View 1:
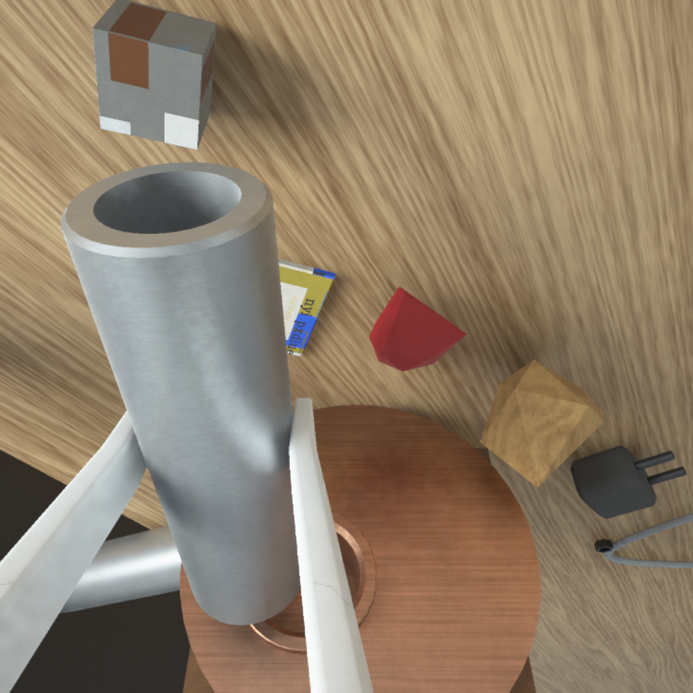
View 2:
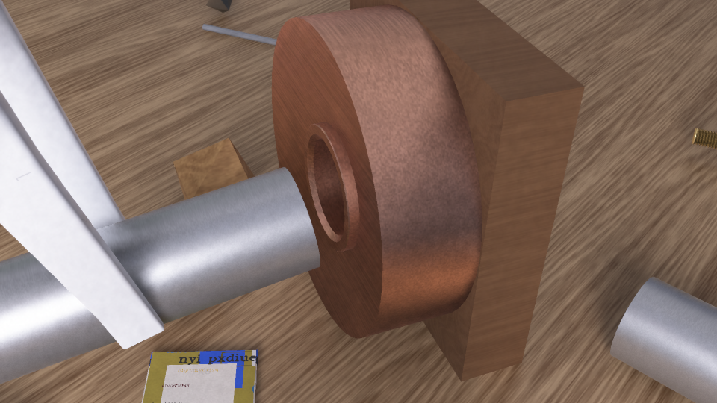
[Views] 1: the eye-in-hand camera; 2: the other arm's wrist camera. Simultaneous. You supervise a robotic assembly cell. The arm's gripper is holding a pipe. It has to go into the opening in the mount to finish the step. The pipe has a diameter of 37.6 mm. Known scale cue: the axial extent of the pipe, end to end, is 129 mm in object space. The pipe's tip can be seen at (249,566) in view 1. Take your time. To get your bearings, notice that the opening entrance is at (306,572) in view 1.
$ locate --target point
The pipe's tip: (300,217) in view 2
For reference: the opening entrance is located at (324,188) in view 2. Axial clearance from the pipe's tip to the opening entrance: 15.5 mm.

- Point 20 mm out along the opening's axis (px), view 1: (303,550)
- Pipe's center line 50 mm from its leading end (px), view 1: (228,470)
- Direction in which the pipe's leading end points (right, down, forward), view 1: [0.00, 0.77, 0.63]
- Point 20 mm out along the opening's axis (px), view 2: (274,199)
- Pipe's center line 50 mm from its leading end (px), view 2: (162,265)
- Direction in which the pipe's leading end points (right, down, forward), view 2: [0.92, -0.32, 0.22]
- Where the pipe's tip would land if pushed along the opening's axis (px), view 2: (341,208)
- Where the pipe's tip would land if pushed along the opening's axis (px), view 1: (254,583)

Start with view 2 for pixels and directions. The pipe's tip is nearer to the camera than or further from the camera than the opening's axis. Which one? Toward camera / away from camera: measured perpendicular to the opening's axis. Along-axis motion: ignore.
Nearer

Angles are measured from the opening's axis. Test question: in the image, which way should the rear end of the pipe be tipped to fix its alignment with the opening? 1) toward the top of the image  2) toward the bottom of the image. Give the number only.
1

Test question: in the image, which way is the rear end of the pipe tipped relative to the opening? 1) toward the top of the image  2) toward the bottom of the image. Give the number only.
2

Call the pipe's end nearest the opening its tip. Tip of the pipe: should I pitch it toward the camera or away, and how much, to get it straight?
Away, 5°

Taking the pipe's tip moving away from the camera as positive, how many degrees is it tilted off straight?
-5°

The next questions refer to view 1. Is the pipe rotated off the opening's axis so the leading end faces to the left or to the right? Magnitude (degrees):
Left, 2°

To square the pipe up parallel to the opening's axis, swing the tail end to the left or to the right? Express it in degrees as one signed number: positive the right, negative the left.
-2
